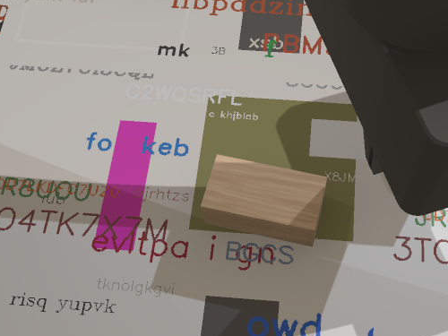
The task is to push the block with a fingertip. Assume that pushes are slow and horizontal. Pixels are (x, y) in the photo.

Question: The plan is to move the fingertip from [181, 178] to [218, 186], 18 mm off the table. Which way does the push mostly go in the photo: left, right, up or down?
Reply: right

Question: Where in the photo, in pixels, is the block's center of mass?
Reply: [264, 200]

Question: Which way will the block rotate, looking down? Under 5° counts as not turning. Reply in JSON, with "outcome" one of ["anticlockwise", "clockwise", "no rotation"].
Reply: {"outcome": "no rotation"}
